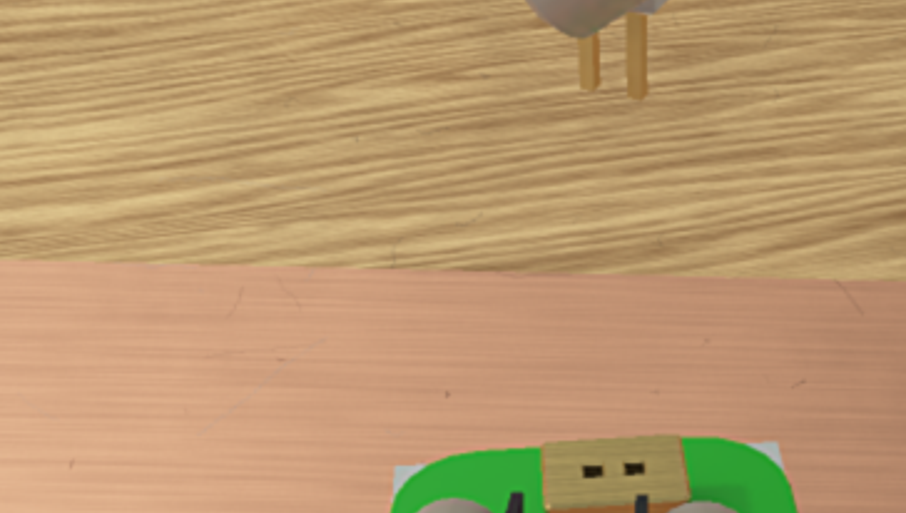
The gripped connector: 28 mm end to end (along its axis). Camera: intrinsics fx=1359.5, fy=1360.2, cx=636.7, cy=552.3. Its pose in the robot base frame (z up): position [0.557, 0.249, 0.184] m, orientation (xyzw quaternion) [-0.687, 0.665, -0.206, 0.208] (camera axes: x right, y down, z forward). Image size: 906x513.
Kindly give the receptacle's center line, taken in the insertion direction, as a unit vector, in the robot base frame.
[-0.21, -0.02, -0.98]

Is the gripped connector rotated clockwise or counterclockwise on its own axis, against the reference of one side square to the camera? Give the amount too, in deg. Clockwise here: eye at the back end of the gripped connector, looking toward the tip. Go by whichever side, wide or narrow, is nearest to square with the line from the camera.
26 degrees clockwise

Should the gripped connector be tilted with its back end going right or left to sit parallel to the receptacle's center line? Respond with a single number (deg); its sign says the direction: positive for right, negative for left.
0
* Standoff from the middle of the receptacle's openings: 49 mm
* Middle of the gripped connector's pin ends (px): (613, 91)

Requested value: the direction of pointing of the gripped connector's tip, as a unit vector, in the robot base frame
[-0.21, -0.02, -0.98]

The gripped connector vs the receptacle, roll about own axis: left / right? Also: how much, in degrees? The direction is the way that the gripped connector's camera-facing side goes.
30 degrees left

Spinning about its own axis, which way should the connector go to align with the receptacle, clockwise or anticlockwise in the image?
It should go anticlockwise.
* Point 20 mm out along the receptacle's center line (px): (610, 332)
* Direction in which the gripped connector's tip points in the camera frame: [0.01, 0.72, 0.69]
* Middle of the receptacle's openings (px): (614, 468)
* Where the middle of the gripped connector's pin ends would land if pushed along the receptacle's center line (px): (623, 471)
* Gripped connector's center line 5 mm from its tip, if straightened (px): (612, 41)
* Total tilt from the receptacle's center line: 0 degrees
